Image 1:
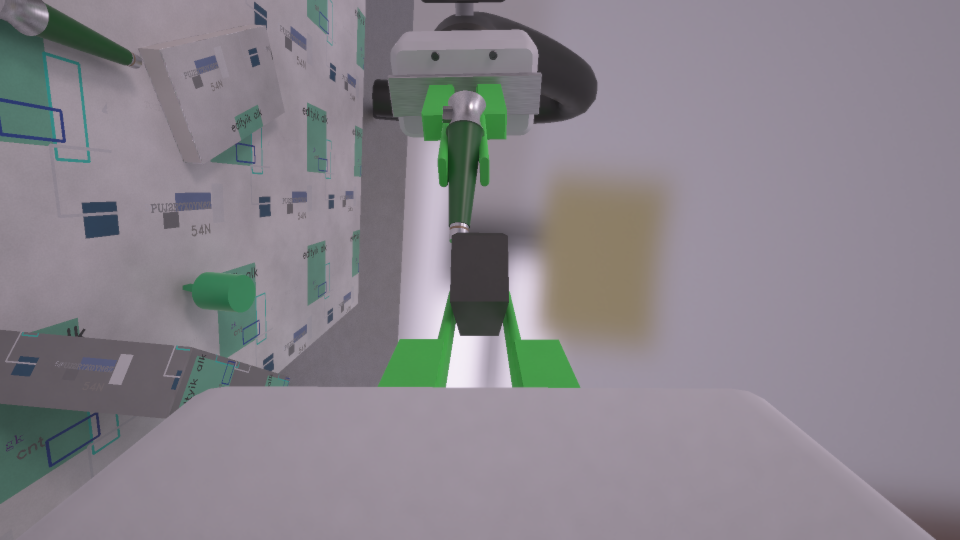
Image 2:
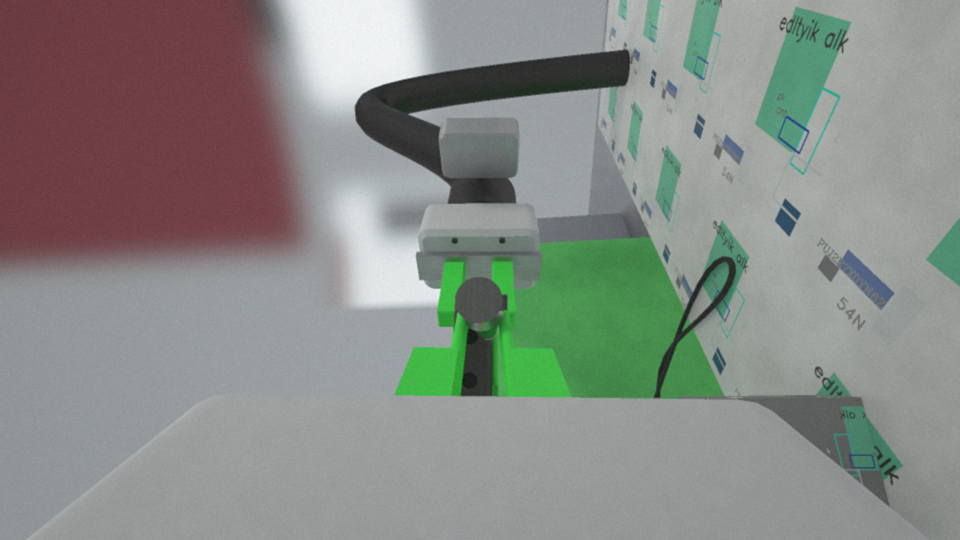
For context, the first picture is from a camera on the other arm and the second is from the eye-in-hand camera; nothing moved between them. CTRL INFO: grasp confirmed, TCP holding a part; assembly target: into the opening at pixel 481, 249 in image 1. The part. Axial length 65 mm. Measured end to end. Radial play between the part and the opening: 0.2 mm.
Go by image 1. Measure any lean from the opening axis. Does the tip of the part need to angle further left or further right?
Further right

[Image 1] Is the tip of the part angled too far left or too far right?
Too far left

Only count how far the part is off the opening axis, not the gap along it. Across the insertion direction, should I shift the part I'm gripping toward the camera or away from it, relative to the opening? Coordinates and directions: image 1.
I should shift it away from the camera.

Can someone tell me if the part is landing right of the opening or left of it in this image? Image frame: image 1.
It's landing left of it.

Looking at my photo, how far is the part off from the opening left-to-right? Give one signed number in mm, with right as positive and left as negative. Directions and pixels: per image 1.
-9.2 mm
